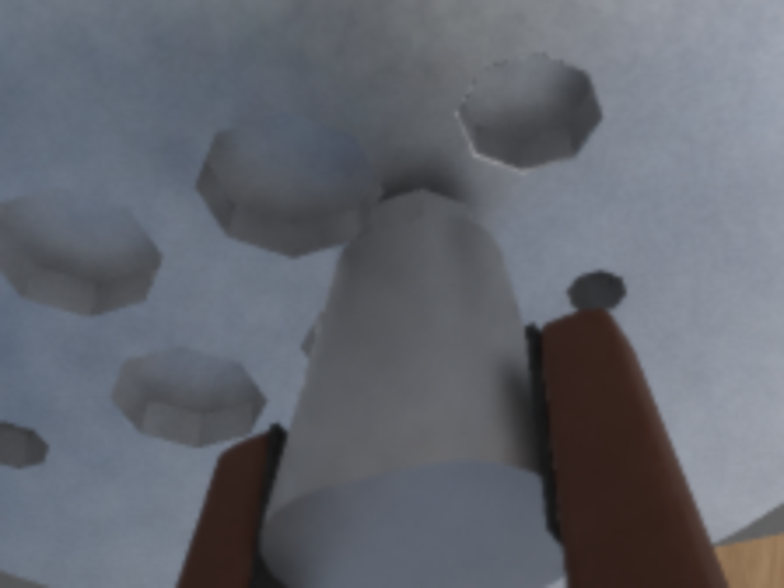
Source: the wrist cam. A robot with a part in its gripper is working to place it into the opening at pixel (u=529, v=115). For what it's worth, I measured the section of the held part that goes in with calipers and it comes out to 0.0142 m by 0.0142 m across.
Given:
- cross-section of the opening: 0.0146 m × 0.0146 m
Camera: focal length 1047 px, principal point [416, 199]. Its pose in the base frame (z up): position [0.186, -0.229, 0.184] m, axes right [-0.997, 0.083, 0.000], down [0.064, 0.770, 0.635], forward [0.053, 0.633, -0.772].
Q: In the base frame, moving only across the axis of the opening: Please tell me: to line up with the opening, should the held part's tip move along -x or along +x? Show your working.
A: Move right ≈ 13.4 mm, along [-1.00, 0.00, 0.00]
Move to the far side ≈ -15.6 mm, along [0.00, 1.00, 0.00]
x: 13.4 × -1.0 + -15.6 × 0.0 = -13.4 mm
Final answer: -x

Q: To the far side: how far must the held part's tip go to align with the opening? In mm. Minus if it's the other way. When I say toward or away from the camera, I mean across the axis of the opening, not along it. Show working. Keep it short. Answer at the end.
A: Tip at [420, 236], opening at [529, 115]
Gap along the axis ≈ 1.1 mm
Pushed straight in, it lands at [420, 229]
Its miss has a component of 106.4 px to the far side
Scale that way ≈ 6.8 px/mm
Offset = 106.4 / 6.8 = 15.6 mm
Final answer: -15.6

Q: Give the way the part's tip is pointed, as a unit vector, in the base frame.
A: [0.00, 0.00, -1.00]

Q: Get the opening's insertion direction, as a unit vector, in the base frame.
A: [0.00, 0.00, -1.00]

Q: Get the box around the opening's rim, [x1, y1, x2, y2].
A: [461, 57, 598, 169]

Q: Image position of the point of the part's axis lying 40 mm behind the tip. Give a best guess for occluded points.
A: [421, 529]

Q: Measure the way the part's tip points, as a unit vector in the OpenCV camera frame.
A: [0.00, -0.64, 0.77]
